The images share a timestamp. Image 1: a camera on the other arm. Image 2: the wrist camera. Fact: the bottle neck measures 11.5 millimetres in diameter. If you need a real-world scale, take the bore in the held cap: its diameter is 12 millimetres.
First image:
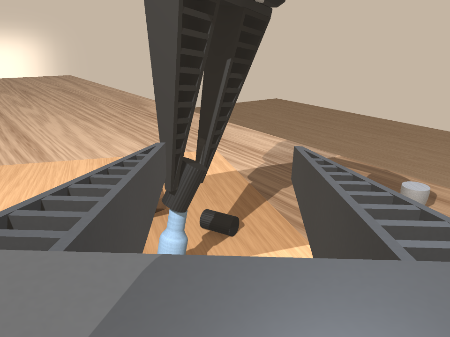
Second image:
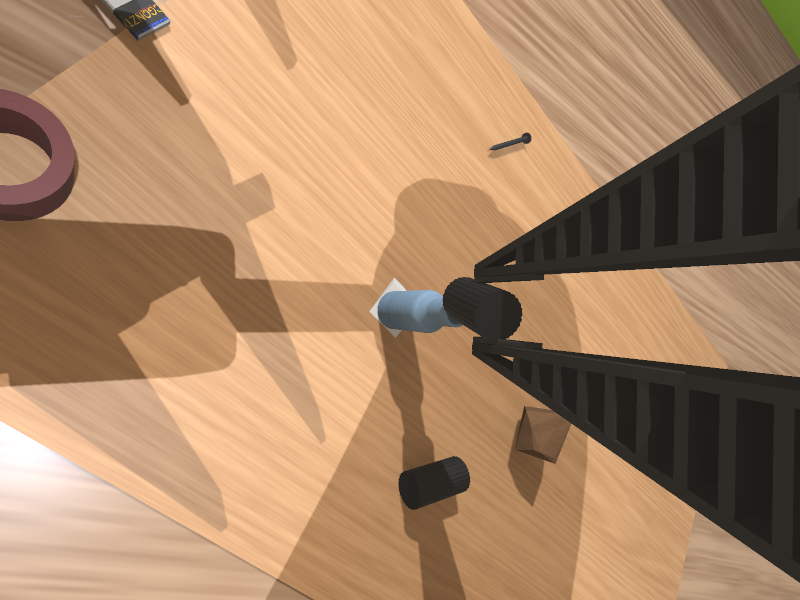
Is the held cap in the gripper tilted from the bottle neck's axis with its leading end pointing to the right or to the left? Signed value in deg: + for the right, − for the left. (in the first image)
-16

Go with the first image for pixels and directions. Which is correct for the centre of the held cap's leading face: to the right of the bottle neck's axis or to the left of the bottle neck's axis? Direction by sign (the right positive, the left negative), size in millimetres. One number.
-3.2

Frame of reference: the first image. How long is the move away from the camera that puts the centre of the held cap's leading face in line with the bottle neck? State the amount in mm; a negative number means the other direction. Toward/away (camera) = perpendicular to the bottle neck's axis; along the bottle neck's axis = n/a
4.2

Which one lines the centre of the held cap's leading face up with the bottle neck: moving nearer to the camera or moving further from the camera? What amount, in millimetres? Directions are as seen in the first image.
further, 4.2 mm
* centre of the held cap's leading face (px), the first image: (174, 205)
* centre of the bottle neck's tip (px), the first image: (178, 209)
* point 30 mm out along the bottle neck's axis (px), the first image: (185, 164)
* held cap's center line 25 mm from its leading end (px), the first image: (191, 170)
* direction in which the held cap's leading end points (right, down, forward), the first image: [-0.45, 0.87, 0.21]
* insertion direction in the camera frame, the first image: [-0.18, 0.94, 0.28]
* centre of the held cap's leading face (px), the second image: (463, 298)
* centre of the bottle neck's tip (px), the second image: (457, 312)
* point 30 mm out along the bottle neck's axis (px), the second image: (508, 314)
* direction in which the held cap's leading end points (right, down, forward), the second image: [-0.26, -0.19, 0.95]
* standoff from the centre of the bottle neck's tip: 3.9 mm
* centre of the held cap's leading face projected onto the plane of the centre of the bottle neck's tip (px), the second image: (457, 298)
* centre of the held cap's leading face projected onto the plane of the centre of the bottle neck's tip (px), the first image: (173, 211)

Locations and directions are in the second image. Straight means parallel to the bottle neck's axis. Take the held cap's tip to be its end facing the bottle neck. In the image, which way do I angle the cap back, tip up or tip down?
Tip down

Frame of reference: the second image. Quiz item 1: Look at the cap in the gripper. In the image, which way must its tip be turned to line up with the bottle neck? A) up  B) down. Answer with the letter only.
B
